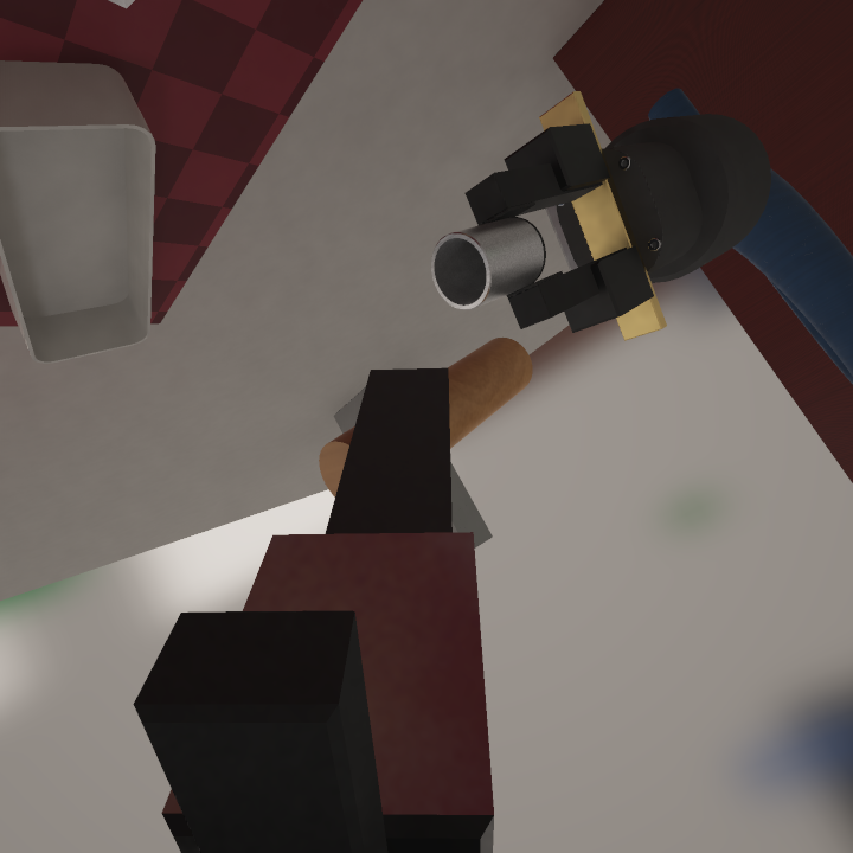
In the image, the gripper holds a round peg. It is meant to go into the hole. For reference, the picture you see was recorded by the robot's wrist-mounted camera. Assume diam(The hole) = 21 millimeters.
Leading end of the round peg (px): [505, 365]
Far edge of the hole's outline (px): [437, 284]
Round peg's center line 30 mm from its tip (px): [454, 402]
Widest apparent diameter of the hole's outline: 68 px
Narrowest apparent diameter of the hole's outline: 51 px
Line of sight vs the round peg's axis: 35°
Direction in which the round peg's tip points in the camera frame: [0.57, -0.42, 0.71]
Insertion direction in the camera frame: [0.66, -0.39, 0.65]
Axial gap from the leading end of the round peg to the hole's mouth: 2 mm
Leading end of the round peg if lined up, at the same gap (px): [454, 274]
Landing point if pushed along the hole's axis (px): [510, 363]

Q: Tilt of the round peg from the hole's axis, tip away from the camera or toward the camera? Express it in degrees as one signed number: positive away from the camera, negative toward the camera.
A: 5

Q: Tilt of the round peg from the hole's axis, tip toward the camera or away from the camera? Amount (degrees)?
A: Away, 5°

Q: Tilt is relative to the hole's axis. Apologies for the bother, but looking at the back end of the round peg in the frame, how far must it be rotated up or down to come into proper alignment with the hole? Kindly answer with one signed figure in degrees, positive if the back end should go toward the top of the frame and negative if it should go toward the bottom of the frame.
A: +3°

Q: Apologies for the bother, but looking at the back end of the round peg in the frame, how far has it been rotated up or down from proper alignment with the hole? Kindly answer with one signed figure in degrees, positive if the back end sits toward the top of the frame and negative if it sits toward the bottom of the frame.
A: -3°

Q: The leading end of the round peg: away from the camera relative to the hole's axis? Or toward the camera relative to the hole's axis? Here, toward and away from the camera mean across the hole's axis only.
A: Toward

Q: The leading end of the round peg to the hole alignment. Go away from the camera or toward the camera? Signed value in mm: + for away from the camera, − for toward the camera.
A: 5
